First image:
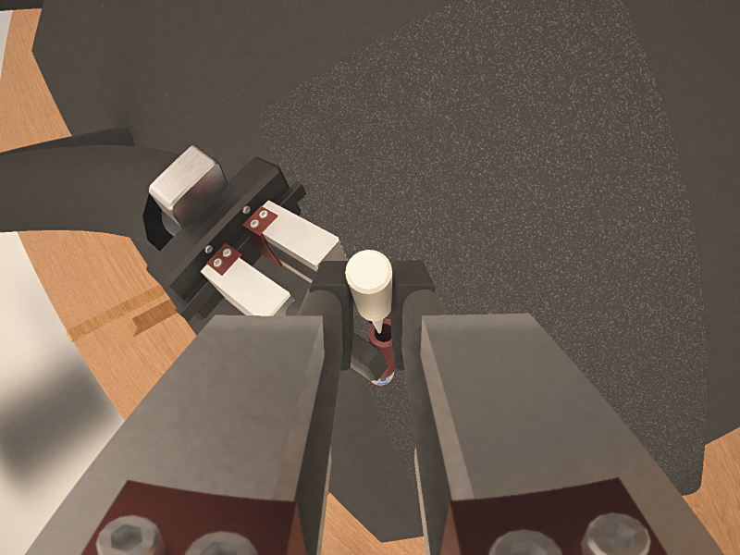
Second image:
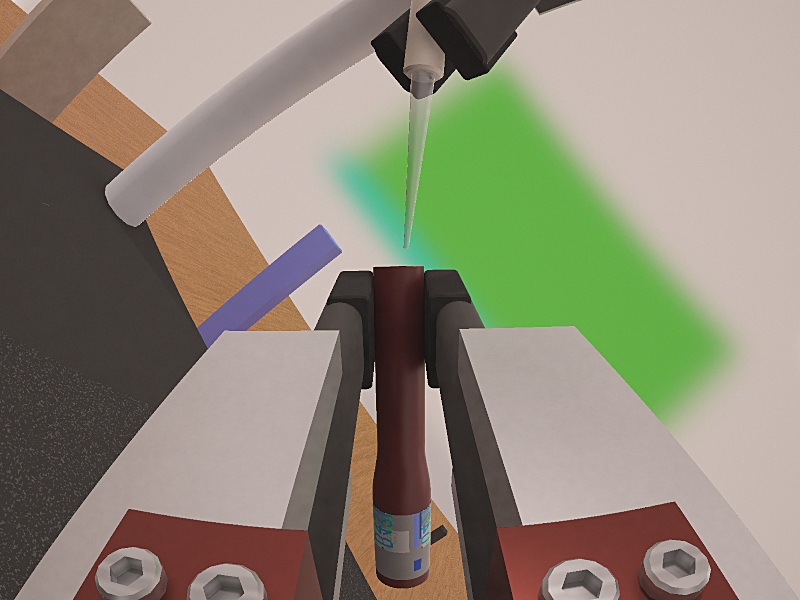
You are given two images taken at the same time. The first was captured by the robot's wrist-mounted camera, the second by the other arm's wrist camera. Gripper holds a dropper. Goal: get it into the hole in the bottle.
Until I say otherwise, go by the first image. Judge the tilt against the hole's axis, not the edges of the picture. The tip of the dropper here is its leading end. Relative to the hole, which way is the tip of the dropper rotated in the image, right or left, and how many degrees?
Right, 2 degrees
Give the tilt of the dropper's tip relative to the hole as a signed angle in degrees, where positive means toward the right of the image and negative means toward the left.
+2°
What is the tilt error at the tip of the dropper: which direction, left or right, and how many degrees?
Right, 2°
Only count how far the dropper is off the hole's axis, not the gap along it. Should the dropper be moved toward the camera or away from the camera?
away from the camera
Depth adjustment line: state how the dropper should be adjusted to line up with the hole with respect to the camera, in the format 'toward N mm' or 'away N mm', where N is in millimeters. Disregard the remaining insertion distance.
away 1.3 mm
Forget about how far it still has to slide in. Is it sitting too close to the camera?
Yes
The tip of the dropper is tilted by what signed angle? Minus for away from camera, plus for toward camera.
-6°
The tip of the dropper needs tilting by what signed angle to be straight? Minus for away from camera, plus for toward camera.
+6°
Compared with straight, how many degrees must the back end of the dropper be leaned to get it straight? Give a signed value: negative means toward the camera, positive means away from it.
+6°
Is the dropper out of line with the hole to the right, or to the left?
left
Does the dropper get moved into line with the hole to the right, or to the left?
right
